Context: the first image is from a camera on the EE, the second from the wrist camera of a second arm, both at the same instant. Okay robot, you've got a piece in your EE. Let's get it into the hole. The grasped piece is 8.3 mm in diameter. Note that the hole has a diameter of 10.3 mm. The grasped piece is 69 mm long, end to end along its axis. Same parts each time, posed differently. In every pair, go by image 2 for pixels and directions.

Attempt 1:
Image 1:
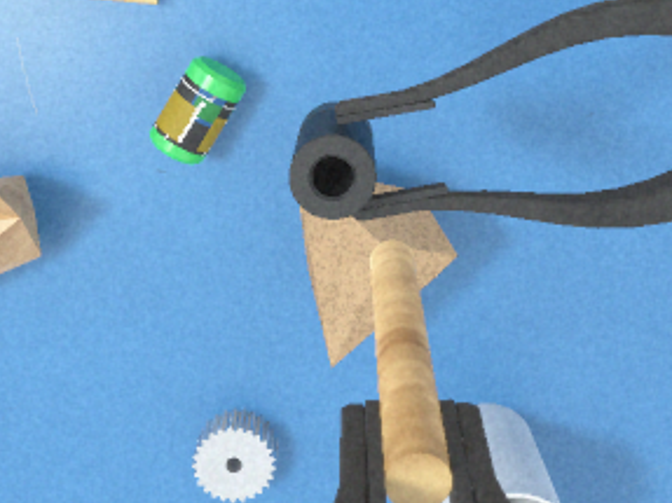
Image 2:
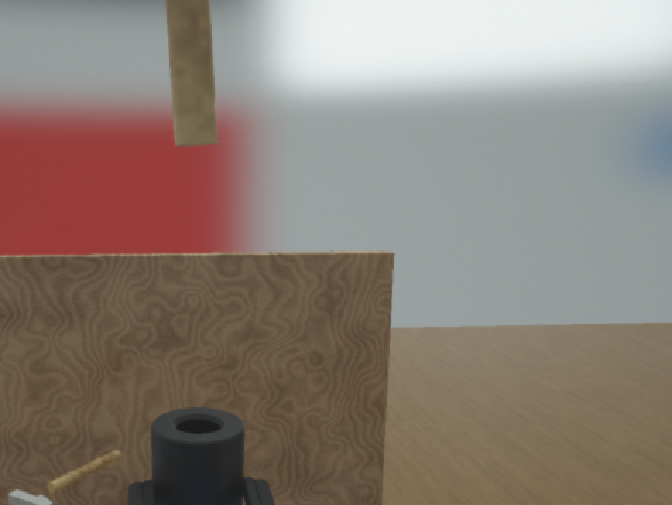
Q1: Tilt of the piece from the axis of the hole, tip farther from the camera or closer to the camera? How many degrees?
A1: 0 degrees

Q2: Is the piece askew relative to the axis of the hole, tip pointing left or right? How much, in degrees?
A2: 4 degrees right

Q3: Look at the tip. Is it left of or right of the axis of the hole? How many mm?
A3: 1 mm left

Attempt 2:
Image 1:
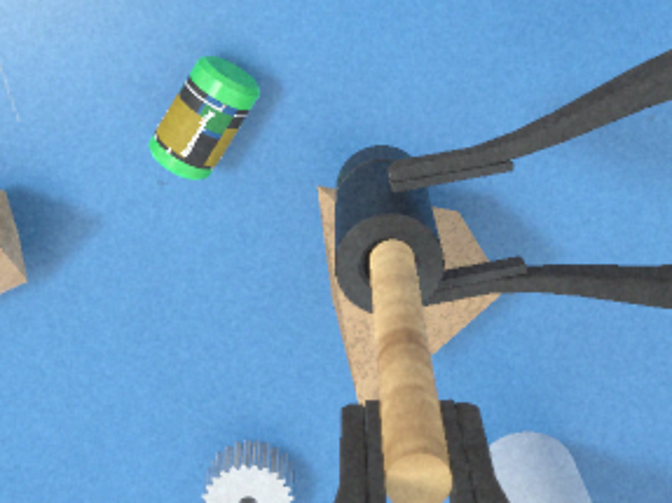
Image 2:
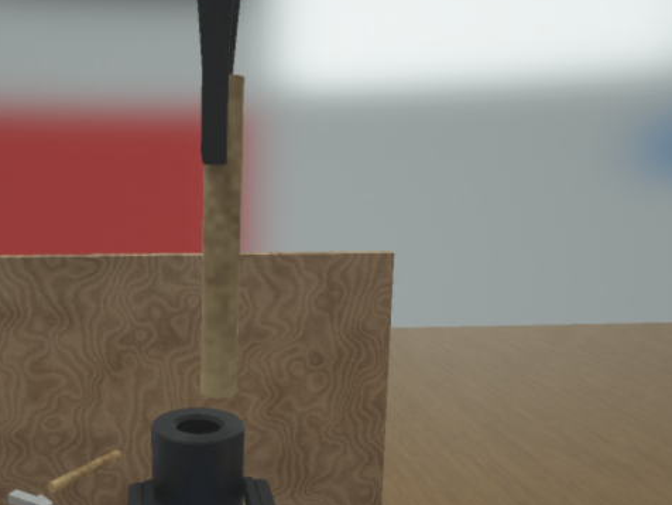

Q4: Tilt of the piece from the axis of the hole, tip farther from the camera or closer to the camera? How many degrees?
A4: 0 degrees

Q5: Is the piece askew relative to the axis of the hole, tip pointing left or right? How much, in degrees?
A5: 0 degrees

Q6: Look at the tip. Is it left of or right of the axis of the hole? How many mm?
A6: 5 mm right

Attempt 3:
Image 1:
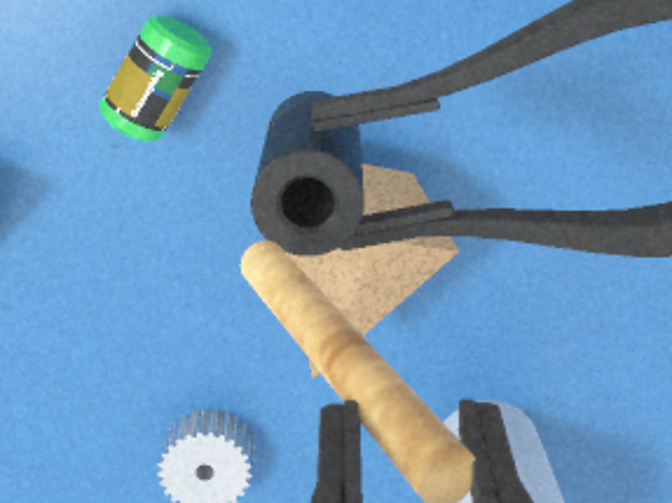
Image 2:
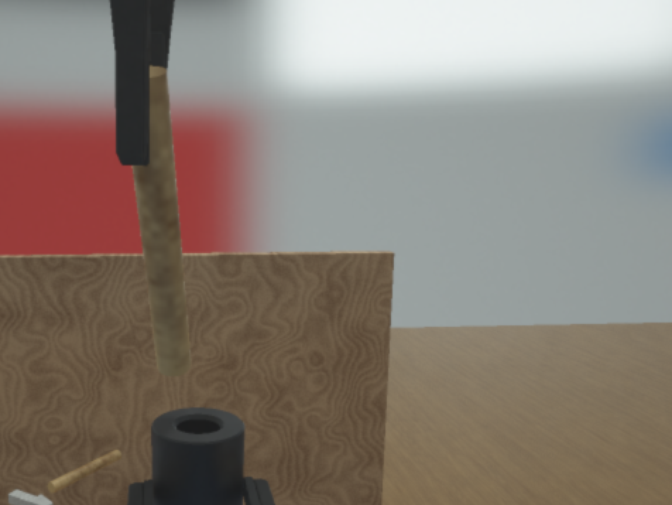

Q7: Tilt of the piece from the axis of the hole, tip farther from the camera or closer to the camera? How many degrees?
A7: 24 degrees farther

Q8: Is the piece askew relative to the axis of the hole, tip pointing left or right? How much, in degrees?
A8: 4 degrees right

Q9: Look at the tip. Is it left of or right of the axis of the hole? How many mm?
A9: 6 mm left

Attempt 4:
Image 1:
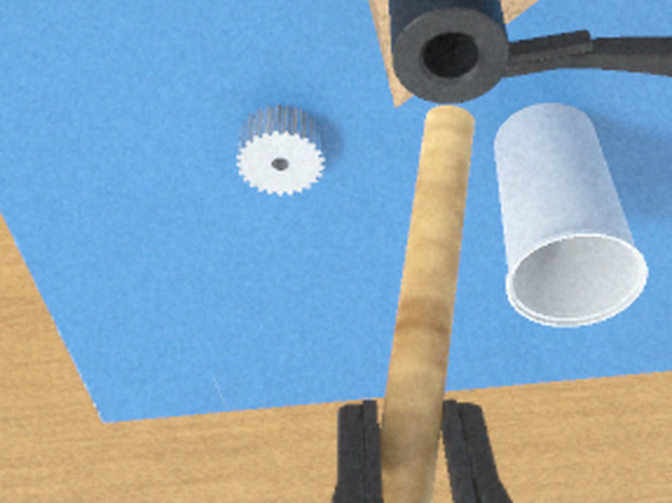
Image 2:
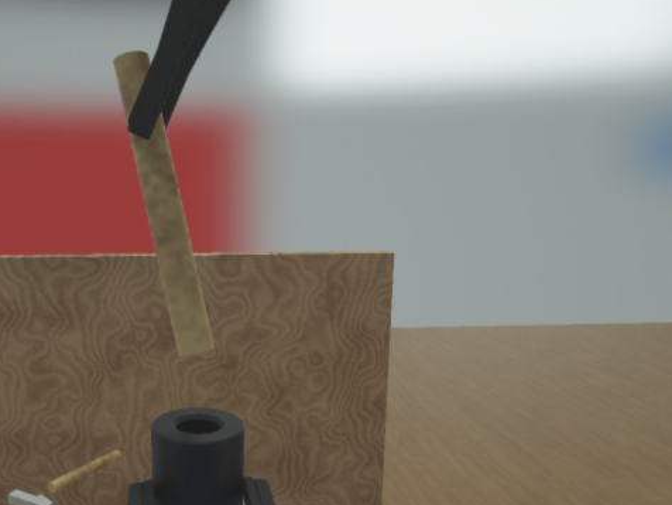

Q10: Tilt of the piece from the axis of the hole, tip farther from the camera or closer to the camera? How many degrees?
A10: 11 degrees closer

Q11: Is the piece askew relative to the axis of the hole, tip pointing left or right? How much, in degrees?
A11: 13 degrees right

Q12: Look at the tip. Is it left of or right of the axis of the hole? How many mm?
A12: 1 mm left
